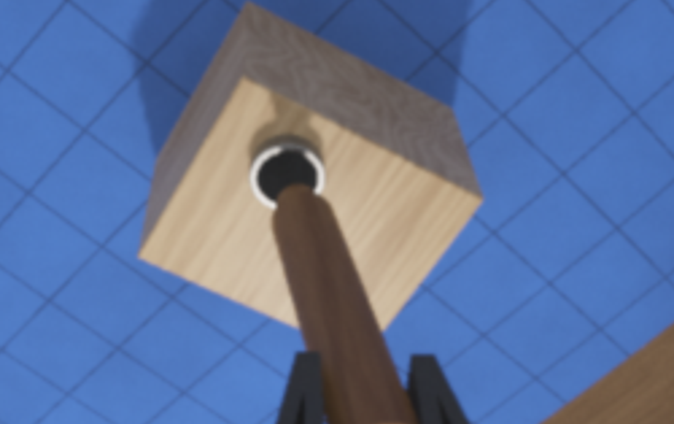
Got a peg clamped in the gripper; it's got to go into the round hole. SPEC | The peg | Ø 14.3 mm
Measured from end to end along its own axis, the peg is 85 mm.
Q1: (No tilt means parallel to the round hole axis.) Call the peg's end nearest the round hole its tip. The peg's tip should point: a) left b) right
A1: b
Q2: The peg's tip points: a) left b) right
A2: a
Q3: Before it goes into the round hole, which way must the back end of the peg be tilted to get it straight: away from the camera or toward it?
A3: The back end must be tilted 2° away from the camera.
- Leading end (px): [296, 202]
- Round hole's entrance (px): [287, 178]
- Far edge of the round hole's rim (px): [288, 206]
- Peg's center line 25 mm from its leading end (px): [316, 260]
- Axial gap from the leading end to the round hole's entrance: 1.2 cm
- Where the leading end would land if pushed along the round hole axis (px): [295, 176]
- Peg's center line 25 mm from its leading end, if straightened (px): [299, 265]
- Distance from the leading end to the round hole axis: 0.2 cm
